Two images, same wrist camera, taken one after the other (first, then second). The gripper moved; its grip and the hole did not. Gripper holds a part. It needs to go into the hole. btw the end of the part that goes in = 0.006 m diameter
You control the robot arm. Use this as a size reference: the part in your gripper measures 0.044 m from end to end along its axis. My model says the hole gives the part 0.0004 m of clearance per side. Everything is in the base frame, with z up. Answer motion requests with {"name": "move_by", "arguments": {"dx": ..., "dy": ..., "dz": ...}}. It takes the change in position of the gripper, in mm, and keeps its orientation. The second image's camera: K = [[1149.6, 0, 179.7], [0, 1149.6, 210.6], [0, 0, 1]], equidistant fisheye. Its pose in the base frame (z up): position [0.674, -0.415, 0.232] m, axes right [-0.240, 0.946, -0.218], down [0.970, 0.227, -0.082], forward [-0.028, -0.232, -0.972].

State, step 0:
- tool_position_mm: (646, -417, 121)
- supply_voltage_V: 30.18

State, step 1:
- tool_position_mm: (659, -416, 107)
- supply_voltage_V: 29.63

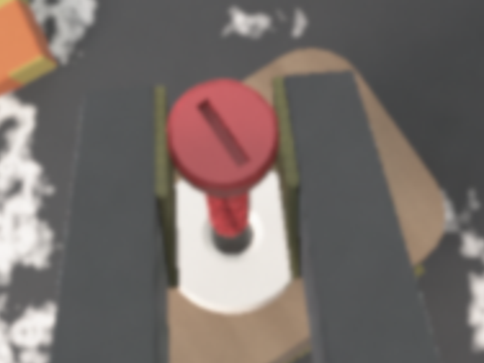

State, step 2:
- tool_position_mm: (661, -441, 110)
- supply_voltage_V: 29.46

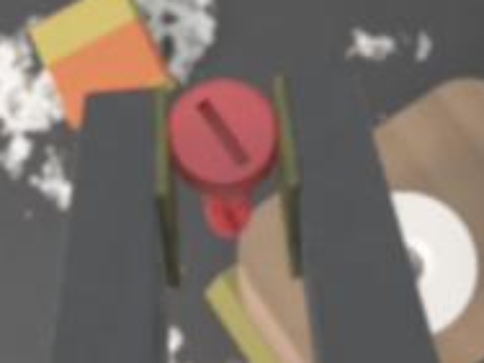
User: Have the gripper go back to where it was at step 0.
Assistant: {"name": "move_by", "arguments": {"dx": -15, "dy": 24, "dz": 11}}

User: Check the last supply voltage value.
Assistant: 29.46 V

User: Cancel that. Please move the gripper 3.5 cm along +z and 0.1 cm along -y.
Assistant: {"name": "move_by", "arguments": {"dx": 0, "dy": -1, "dz": 35}}
